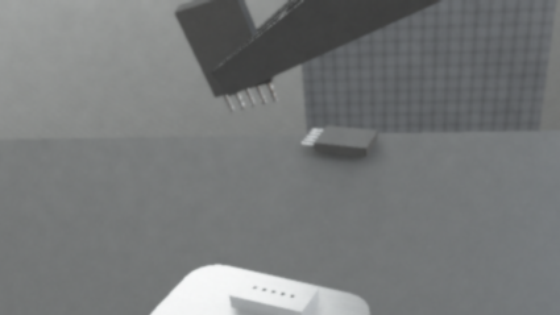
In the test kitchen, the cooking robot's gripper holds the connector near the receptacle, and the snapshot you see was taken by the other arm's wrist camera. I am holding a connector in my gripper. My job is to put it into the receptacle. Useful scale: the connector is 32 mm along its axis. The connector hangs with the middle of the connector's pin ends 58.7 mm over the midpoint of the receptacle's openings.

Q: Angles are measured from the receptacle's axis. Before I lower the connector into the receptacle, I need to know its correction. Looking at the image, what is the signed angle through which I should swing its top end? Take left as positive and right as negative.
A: -16°

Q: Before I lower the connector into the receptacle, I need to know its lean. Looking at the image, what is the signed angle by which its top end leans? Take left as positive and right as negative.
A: 16°

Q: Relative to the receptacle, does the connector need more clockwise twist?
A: Yes.

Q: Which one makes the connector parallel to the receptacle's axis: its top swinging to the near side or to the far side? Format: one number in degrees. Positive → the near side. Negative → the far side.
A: -2

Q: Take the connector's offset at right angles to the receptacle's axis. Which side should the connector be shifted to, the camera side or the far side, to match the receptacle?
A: The camera side, 12.6 mm.

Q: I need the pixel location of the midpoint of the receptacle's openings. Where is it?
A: (273, 291)

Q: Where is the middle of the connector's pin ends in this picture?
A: (253, 106)

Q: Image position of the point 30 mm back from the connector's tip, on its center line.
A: (209, 7)

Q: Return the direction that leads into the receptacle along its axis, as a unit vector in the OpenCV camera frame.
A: [0.07, 0.75, 0.66]

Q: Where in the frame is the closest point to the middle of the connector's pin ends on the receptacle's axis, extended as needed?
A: (252, 124)

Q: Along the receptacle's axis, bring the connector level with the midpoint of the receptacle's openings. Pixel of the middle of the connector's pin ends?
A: (274, 269)

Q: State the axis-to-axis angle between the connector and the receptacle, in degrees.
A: 16°
